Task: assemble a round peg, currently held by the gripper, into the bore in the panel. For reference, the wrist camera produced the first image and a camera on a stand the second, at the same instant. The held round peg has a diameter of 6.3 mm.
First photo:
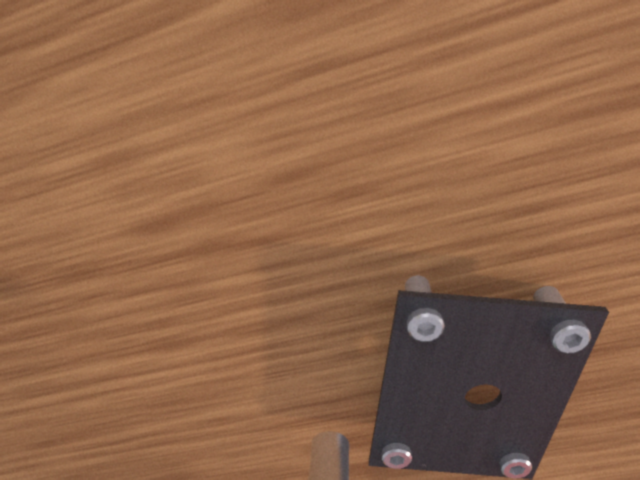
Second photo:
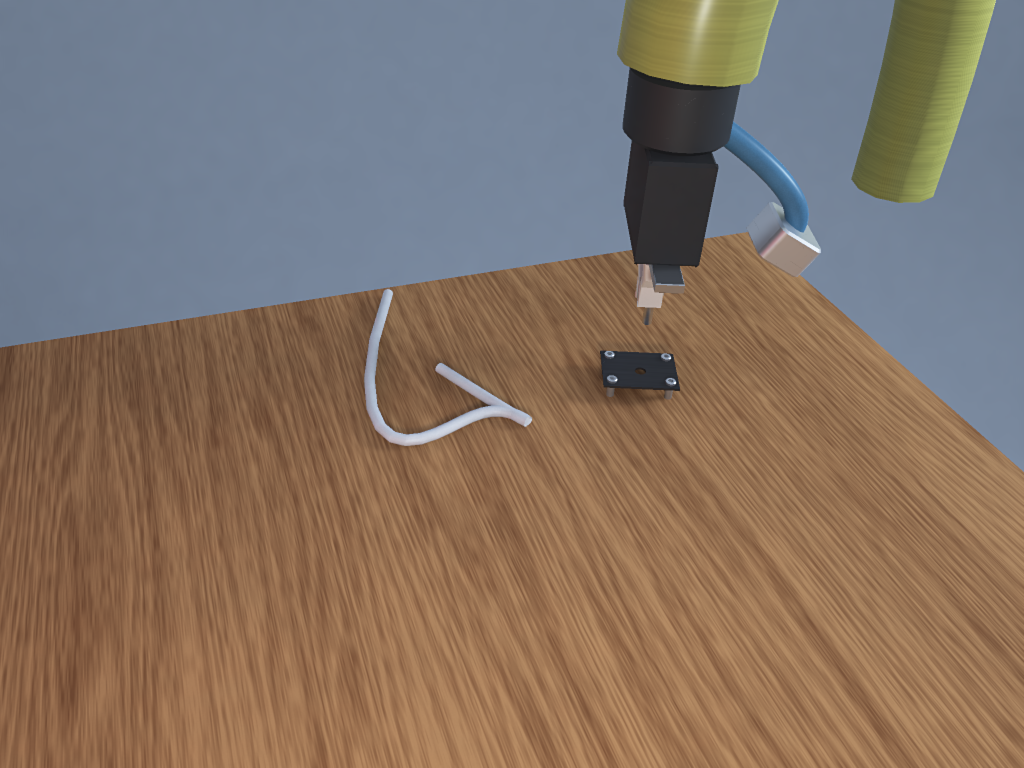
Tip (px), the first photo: (330, 442)
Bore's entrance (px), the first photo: (483, 397)
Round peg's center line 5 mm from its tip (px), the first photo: (329, 470)
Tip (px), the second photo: (646, 322)
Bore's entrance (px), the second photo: (640, 370)
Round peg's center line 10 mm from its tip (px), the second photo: (648, 310)
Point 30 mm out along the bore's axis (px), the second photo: (646, 332)
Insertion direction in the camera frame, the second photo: [-0.04, 0.78, 0.62]
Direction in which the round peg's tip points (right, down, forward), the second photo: [-0.04, 0.78, 0.62]
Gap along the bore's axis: 17 mm
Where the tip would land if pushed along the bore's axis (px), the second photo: (643, 343)
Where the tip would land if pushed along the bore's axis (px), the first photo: (333, 368)
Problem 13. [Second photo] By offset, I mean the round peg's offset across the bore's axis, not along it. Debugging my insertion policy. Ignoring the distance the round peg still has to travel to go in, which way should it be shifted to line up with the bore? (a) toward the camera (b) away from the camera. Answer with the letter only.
a
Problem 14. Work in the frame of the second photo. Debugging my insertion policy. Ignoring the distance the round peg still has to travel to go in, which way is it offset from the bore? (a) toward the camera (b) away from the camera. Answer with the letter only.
b
